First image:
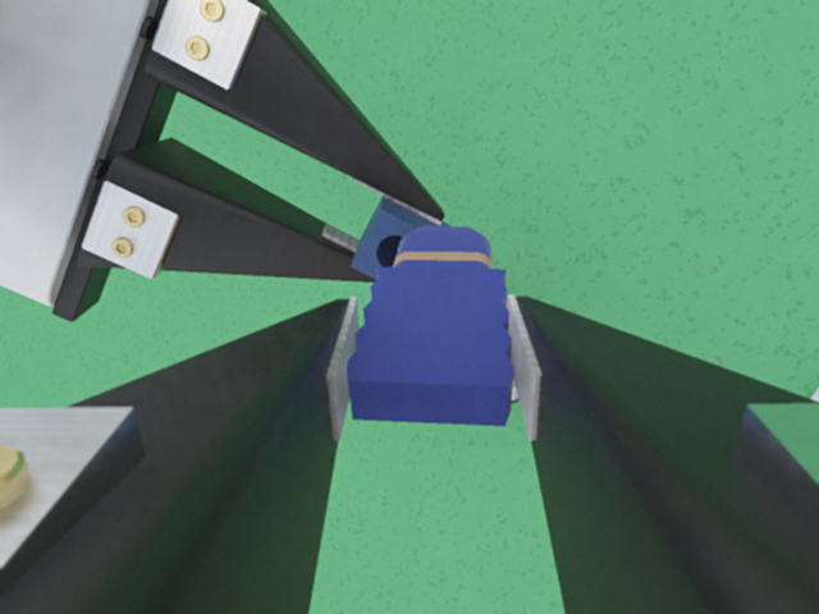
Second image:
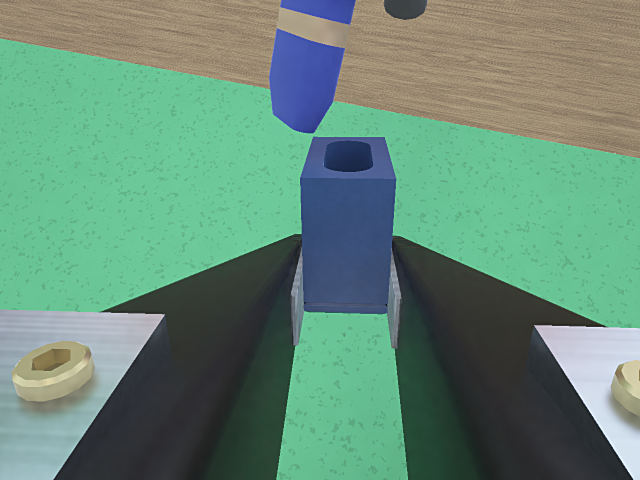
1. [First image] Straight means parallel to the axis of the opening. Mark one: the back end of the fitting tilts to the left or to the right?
left

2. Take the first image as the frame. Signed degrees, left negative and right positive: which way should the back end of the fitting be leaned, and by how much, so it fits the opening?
+6°

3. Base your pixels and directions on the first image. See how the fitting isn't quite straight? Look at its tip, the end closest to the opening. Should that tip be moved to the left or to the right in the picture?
Left

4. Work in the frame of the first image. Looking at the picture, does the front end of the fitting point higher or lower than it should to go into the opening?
higher

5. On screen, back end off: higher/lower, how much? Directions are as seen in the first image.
Lower, 11°

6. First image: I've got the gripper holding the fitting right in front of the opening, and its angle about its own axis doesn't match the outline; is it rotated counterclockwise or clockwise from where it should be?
It's rotated 30° counterclockwise from where it should be.

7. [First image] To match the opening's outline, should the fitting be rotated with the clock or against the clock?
with

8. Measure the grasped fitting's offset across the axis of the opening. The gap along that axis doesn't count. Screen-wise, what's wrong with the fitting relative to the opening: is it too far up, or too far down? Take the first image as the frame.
It's too far up on the screen.

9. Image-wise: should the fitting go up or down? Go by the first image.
Down

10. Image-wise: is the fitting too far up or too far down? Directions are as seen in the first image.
Too far up

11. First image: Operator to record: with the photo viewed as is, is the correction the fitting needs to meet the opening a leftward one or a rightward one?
Leftward
